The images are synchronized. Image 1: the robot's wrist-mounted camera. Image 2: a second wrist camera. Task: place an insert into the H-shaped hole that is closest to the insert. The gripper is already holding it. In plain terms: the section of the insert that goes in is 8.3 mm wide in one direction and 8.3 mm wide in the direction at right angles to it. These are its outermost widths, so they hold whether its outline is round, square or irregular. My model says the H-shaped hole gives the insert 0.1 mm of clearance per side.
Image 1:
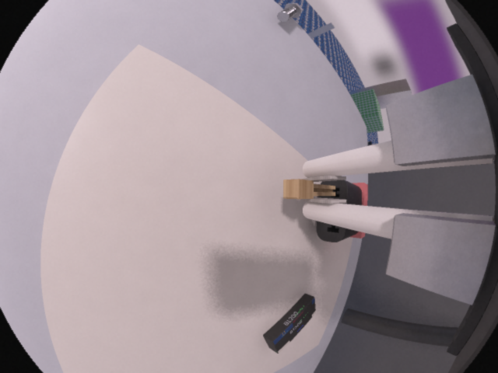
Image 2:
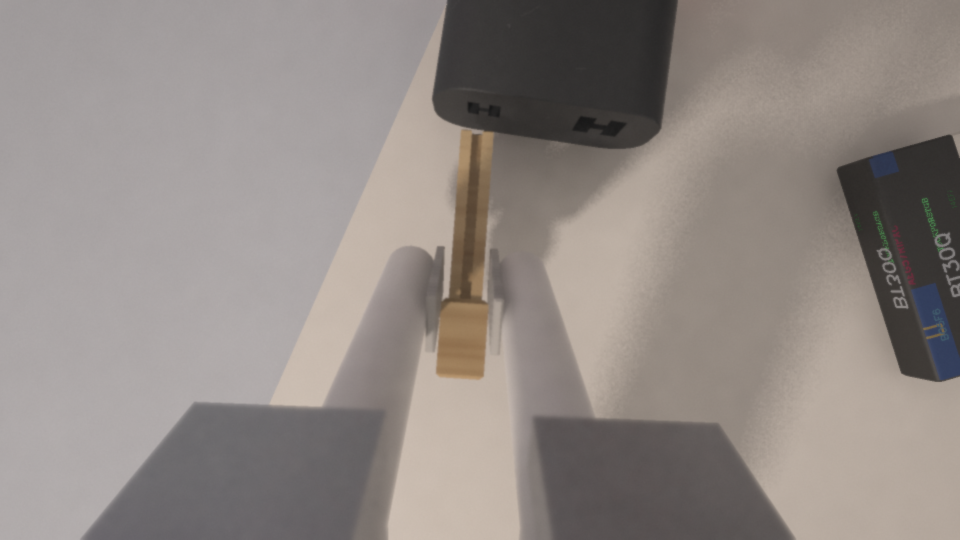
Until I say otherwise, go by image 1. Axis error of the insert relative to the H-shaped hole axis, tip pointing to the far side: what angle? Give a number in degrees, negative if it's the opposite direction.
2
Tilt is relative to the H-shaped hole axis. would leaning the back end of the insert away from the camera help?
yes
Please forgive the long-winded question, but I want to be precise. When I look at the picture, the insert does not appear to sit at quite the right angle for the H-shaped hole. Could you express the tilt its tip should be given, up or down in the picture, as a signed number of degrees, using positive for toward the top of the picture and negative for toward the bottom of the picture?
-4°
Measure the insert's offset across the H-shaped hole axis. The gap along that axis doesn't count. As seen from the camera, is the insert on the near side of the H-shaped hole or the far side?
far
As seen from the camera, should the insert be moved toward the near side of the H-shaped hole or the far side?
near
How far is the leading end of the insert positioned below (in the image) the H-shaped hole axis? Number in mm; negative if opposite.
-0.5
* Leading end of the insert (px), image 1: (331, 190)
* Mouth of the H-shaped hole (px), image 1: (335, 192)
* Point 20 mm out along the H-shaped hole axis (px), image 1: (325, 190)
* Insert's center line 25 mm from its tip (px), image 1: (318, 190)
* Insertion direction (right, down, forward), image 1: [0.76, 0.10, 0.64]
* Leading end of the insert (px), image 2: (477, 135)
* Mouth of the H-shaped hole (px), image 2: (483, 109)
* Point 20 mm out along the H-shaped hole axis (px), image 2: (472, 185)
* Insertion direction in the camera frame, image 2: [0.15, -0.99, 0.05]
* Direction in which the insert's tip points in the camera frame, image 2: [0.07, -0.99, 0.08]
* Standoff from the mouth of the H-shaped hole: 6.5 mm
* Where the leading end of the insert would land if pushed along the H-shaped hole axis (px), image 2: (480, 111)
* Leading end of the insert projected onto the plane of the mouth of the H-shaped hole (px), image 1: (334, 191)
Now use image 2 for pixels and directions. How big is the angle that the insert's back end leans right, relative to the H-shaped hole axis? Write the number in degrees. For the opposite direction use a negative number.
4
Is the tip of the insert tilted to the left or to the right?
The tip is tilted to the left.
